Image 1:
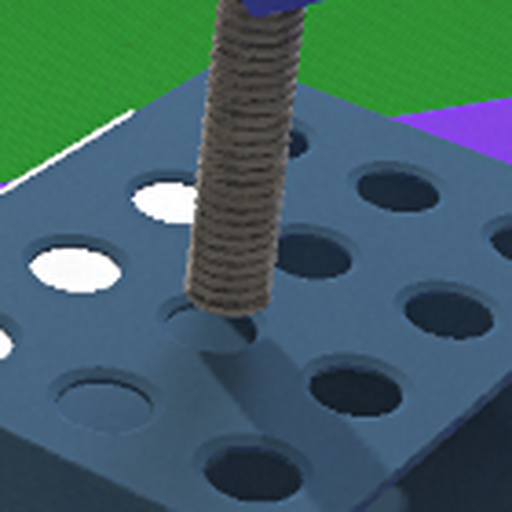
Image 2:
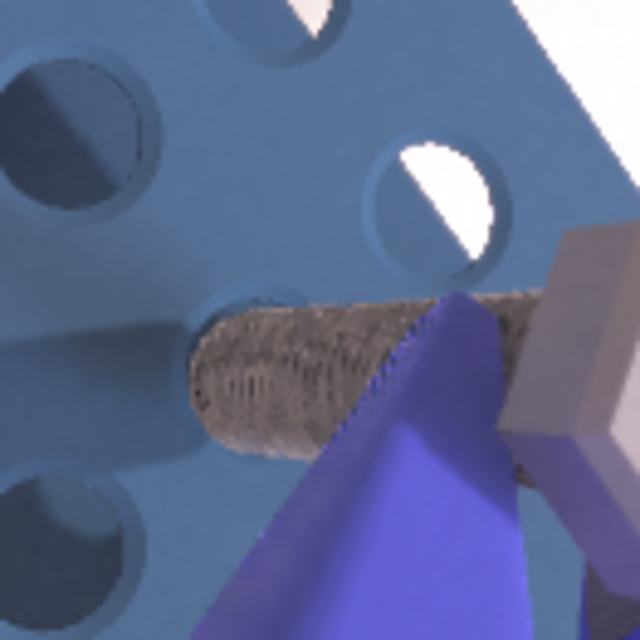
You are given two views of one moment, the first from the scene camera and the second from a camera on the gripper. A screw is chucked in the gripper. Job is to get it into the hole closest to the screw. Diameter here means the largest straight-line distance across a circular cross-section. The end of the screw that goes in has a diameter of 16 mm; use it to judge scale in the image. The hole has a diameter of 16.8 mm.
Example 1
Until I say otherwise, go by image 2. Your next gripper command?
Shift the screw 1.1 mm toward the top of the picture and 3.3 mm further from the camera. Then push it straight in.
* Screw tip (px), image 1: (227, 296)
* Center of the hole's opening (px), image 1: (212, 321)
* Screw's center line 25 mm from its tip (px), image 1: (241, 173)
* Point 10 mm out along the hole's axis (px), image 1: (217, 274)
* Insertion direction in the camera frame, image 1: [-0.08, 0.93, 0.35]
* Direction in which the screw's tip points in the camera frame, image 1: [-0.08, 0.93, 0.35]
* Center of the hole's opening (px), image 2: (258, 371)
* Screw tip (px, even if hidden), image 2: (254, 381)
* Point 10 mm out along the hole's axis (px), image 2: (291, 371)
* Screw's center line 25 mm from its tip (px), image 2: (347, 384)
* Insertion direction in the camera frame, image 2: [-0.51, 0.06, 0.86]
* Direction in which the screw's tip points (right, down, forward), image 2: [-0.51, 0.05, 0.86]
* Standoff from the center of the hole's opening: 7.4 mm
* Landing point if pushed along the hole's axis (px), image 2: (230, 380)
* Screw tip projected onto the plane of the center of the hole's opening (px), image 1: (223, 331)
